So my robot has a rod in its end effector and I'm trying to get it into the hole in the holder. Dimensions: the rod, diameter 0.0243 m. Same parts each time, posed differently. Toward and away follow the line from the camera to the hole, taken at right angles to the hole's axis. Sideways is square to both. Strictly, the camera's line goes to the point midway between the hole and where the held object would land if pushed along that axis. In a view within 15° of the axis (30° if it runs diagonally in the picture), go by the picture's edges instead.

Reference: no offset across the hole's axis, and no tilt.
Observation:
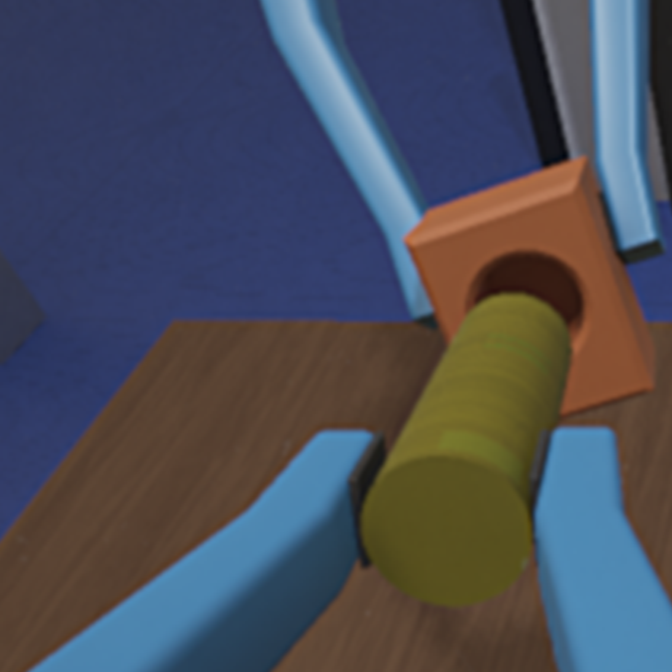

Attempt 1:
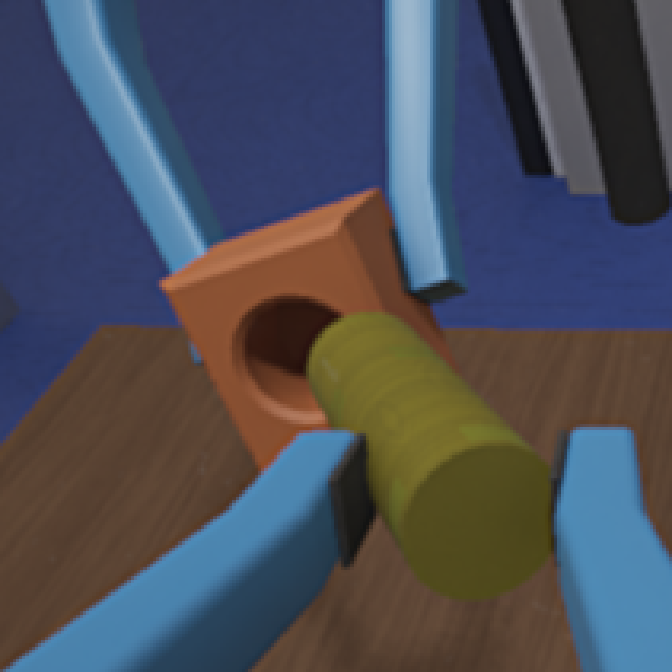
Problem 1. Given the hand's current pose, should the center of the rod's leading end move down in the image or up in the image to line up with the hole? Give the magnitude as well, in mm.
2.0 mm down
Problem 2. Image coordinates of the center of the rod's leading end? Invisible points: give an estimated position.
(368, 369)

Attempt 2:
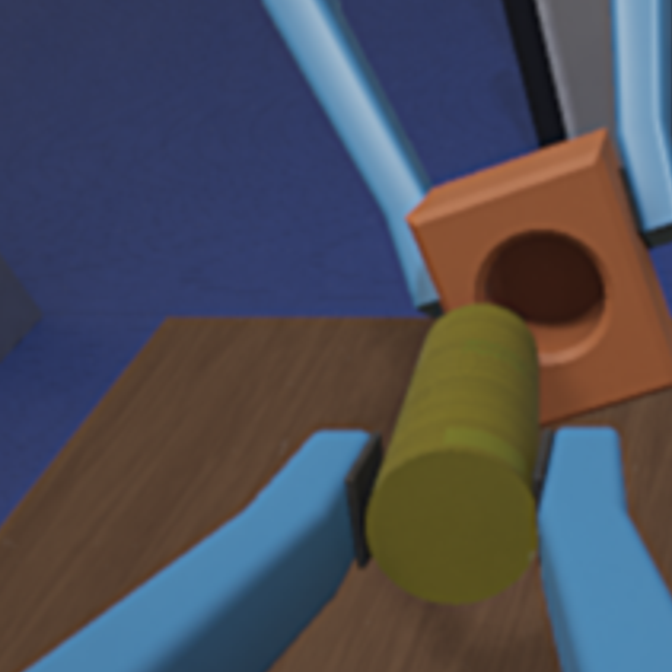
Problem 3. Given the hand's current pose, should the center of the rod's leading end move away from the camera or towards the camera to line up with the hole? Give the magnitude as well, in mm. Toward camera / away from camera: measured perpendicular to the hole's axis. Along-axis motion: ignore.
15.8 mm towards
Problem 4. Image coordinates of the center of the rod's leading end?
(481, 360)

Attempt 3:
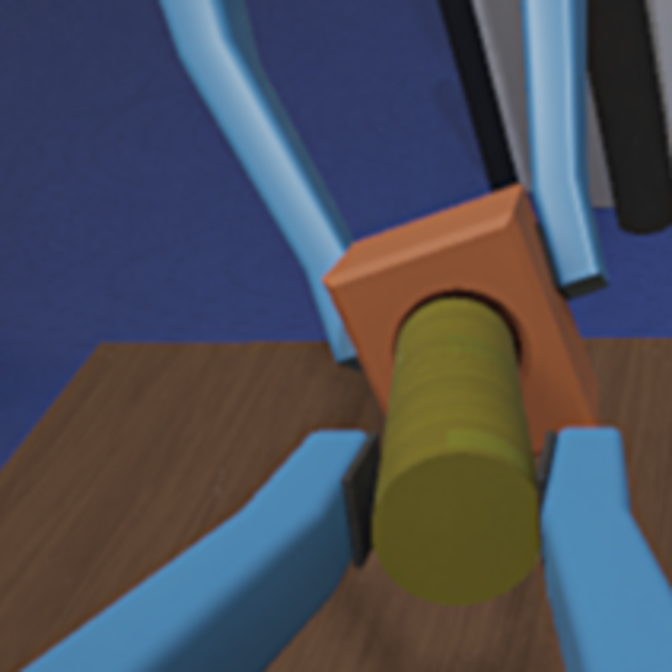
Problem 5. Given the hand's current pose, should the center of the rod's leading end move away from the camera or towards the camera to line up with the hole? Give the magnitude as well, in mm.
1.6 mm away
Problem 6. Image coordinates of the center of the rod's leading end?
(455, 354)

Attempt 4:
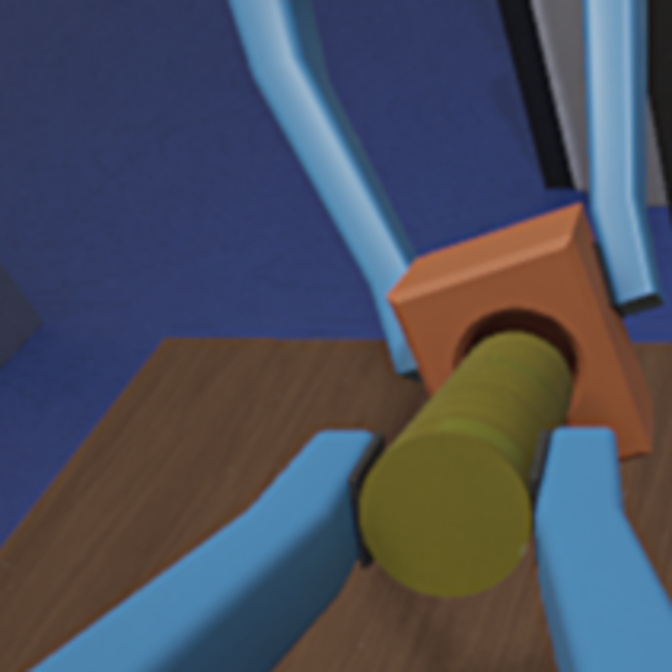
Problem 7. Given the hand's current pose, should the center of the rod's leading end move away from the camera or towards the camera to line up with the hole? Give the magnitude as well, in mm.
0.2 mm towards
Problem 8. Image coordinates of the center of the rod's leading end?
(515, 389)

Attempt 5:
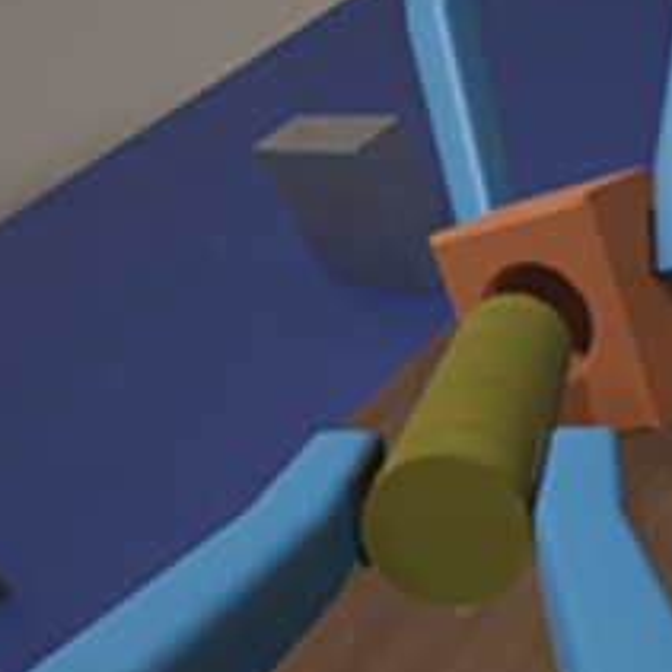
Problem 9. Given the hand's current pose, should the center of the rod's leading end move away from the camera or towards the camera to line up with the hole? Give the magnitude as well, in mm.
1.6 mm away
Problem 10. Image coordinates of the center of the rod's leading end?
(514, 349)

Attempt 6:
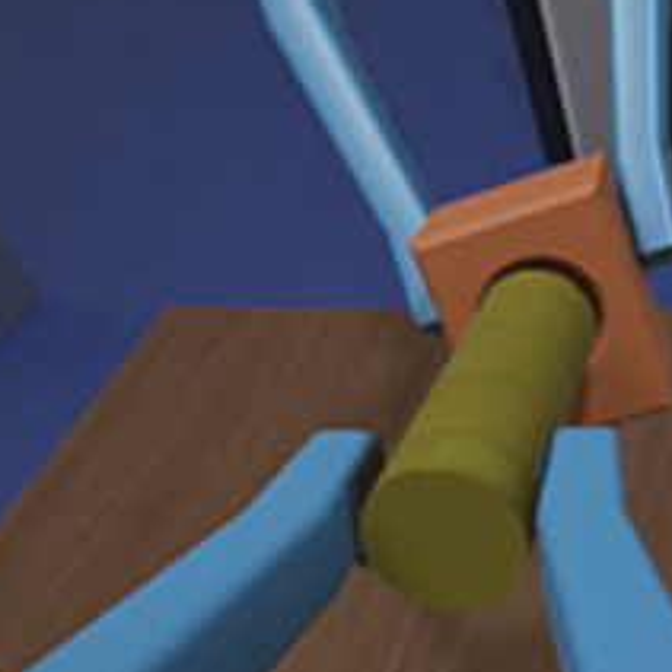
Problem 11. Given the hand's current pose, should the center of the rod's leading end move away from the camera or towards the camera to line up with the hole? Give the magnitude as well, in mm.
2.3 mm away
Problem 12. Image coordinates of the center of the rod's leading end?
(537, 325)

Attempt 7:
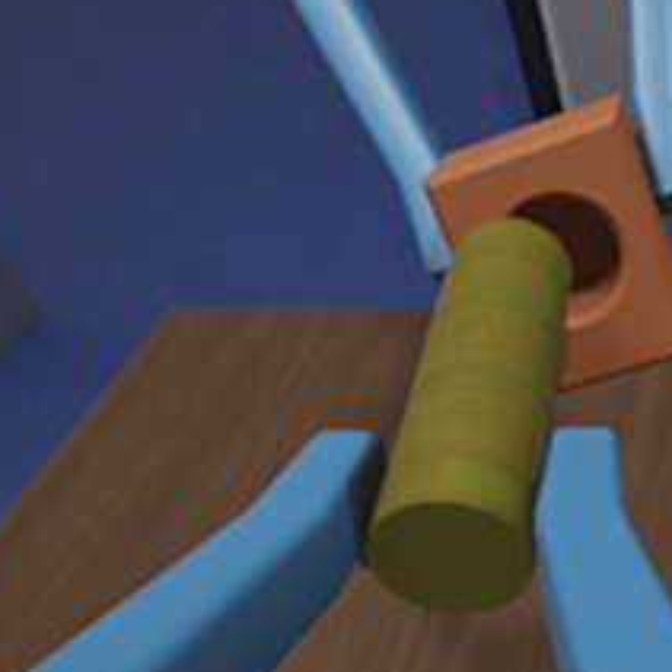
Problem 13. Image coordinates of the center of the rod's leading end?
(511, 271)
